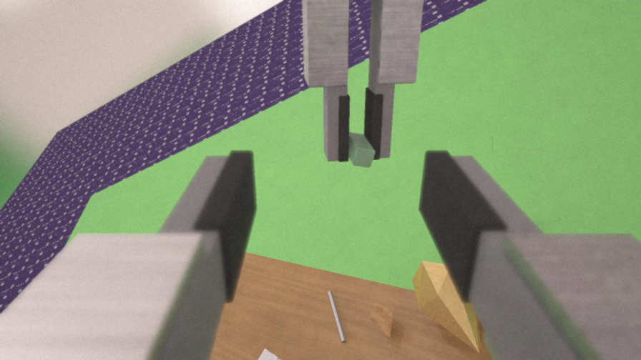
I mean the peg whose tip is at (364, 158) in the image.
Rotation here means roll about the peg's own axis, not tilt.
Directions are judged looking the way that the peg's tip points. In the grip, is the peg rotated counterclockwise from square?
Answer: yes
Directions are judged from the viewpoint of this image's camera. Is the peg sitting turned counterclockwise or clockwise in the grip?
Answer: clockwise
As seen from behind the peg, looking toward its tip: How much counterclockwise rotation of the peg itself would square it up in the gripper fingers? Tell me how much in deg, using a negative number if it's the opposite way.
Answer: -13.0
